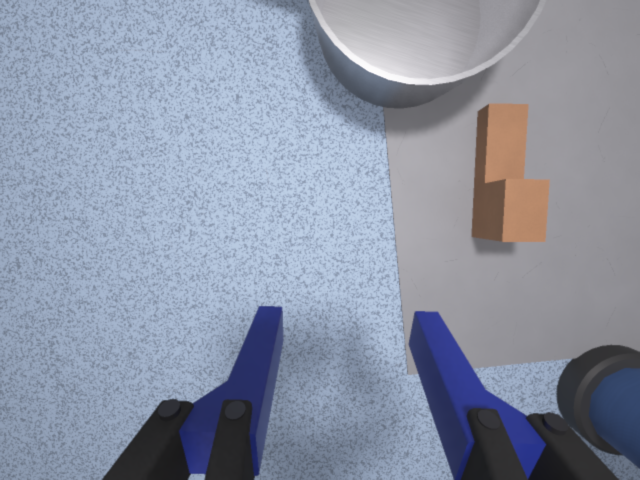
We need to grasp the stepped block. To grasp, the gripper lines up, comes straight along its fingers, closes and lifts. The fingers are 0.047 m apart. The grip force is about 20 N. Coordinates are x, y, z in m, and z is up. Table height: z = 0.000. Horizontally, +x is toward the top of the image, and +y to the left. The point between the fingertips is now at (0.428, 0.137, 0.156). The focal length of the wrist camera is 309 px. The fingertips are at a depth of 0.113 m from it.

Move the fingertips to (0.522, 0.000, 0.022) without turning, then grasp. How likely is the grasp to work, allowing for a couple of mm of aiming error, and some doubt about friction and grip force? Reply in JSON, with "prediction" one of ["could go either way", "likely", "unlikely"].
{"prediction": "could go either way"}
